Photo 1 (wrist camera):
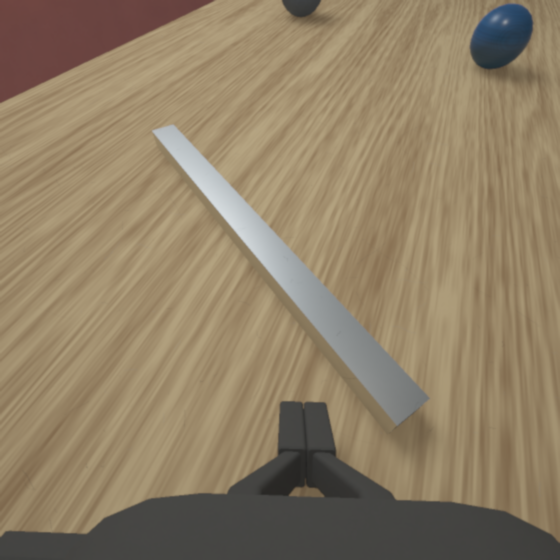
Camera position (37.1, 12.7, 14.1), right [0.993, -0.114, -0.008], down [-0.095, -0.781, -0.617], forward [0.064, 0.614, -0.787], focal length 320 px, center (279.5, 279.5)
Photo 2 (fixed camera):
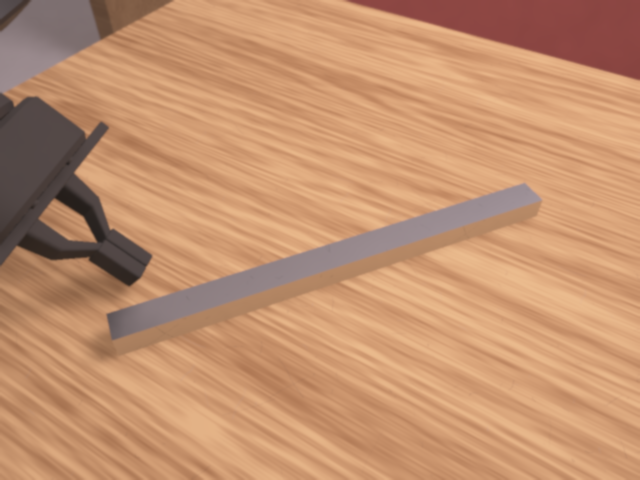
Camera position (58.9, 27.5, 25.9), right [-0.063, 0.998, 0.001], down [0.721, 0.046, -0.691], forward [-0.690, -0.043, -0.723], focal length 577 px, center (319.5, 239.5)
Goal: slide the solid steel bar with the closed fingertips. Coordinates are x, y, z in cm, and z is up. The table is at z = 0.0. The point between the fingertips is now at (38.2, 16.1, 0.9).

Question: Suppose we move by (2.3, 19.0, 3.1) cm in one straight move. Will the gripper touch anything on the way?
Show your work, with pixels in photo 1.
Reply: Path of the gripper's tip: (302, 417) to (293, 111)
Height above the table: 0.9 cm to 4.1 cm
After 3.7 cm, a finger hits the solid steel bar at (320, 333).
Answer: Yes.
